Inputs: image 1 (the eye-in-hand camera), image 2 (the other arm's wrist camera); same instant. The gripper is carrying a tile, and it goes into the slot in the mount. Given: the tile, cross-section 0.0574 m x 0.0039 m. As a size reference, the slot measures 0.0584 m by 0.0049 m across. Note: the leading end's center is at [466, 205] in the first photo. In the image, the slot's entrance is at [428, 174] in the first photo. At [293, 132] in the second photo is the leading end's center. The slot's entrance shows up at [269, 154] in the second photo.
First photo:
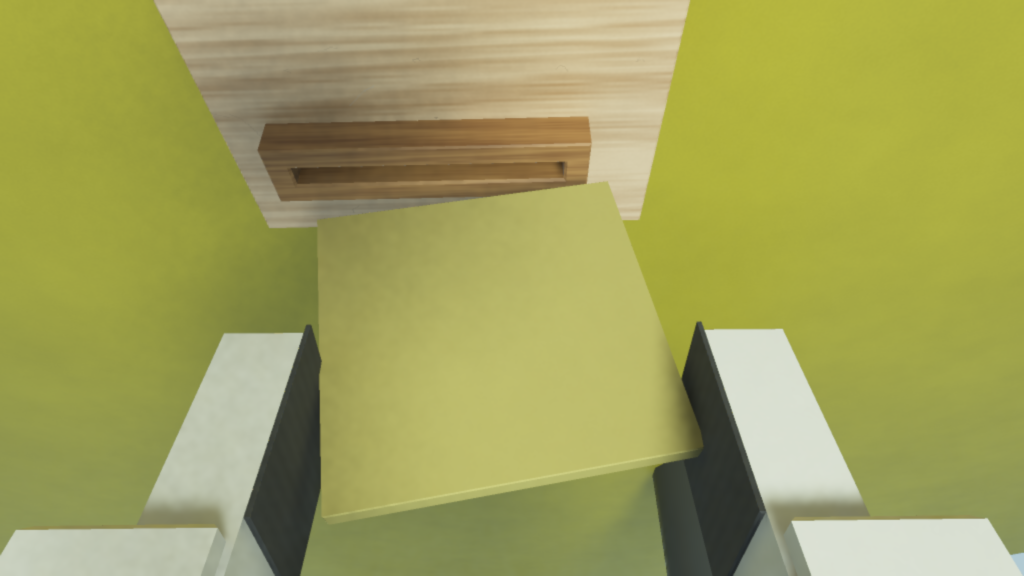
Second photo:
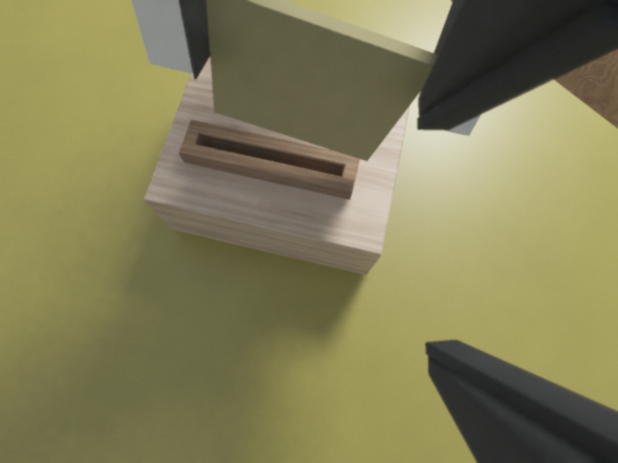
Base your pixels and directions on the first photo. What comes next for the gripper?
Swing the tile's rear end 9.4° left, pivoting on its leading end. Move the tile 8 mm left and 5 mm to the far side. Then push it straight in.
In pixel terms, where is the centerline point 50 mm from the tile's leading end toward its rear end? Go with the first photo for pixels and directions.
[512, 444]
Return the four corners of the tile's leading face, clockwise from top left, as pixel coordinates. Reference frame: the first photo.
[317, 218], [607, 180], [605, 193], [322, 232]
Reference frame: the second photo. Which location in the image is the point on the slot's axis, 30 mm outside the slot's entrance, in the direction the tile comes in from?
[262, 111]
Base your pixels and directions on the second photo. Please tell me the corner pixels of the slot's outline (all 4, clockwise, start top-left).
[199, 132], [344, 165], [342, 176], [195, 143]
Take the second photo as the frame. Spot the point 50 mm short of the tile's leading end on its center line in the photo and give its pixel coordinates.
[321, 40]
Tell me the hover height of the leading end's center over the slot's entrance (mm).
13 mm
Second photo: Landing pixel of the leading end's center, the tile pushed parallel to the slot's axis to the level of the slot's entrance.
[293, 149]
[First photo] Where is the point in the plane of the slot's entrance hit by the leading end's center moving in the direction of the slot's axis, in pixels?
[467, 159]
